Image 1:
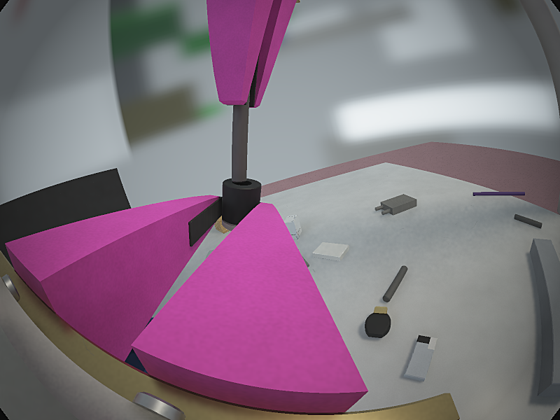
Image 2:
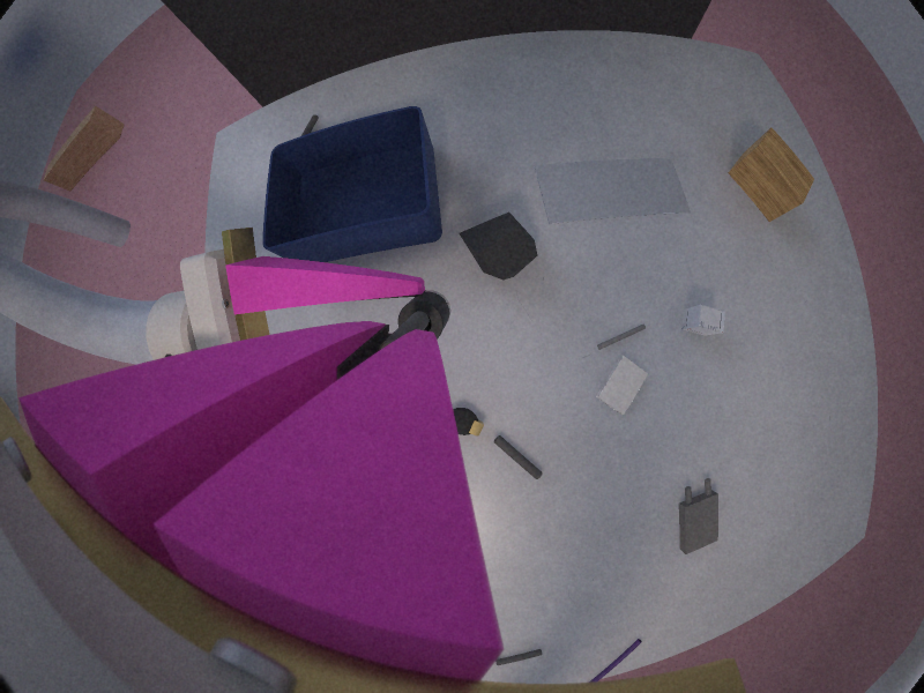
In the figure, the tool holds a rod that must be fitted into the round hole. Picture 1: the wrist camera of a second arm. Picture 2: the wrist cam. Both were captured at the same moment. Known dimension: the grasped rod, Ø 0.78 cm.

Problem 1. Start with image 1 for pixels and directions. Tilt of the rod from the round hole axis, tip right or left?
Right

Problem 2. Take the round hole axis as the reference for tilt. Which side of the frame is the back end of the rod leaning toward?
Left

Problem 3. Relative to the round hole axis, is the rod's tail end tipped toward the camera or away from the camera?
Away

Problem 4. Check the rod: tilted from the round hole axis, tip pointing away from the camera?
No
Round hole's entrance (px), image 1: (242, 182)
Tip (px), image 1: (239, 181)
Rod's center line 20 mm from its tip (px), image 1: (239, 142)
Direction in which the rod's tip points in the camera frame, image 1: [-0.05, 0.95, 0.32]
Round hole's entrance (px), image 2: (420, 323)
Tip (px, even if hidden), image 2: (420, 319)
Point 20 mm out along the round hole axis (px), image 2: (408, 338)
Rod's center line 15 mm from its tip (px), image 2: (413, 327)
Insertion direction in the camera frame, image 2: [0.11, -0.34, 0.93]
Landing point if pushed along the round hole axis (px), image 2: (420, 319)
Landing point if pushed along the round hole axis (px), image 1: (239, 182)

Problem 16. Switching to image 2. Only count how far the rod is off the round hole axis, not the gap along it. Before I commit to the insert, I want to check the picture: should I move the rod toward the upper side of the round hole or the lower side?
Move it toward the lower side in the picture.
